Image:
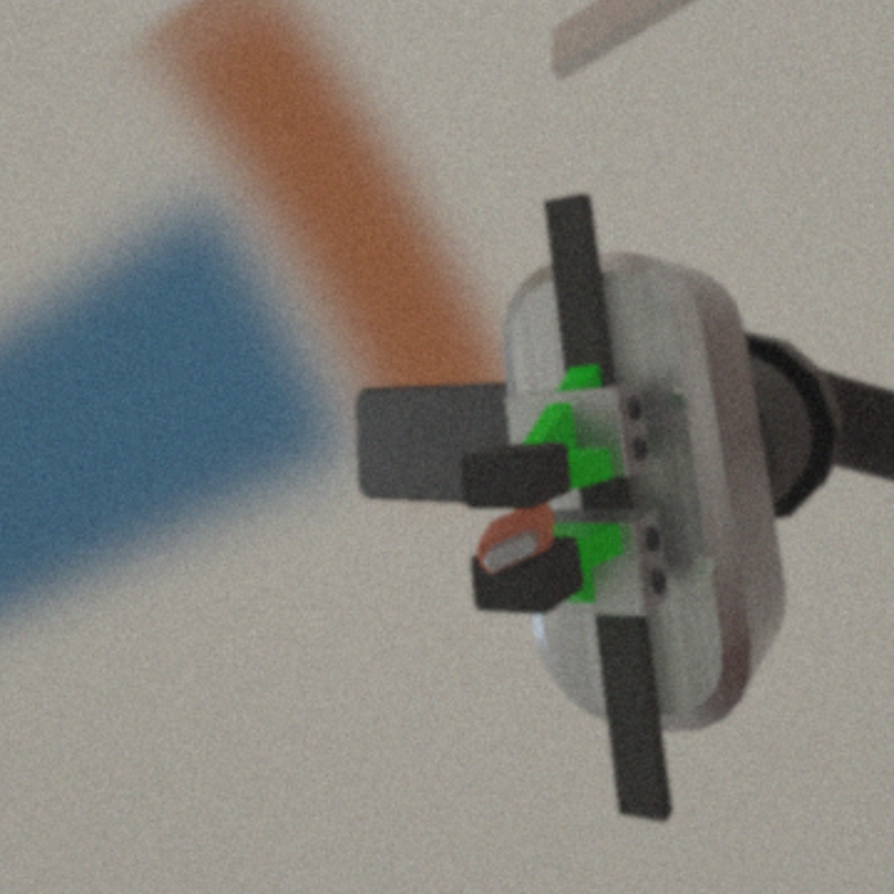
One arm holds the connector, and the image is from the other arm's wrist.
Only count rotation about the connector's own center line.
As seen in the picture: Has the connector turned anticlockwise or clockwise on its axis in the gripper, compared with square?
anticlockwise
